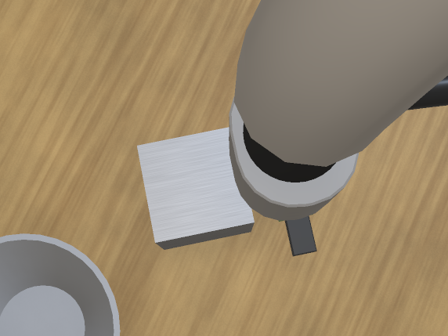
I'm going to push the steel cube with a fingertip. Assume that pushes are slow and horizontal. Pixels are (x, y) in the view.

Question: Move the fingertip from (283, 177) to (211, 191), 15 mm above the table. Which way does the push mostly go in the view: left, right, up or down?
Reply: left

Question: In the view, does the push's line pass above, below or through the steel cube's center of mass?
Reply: Through it

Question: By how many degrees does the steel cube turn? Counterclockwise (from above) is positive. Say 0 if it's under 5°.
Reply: 0
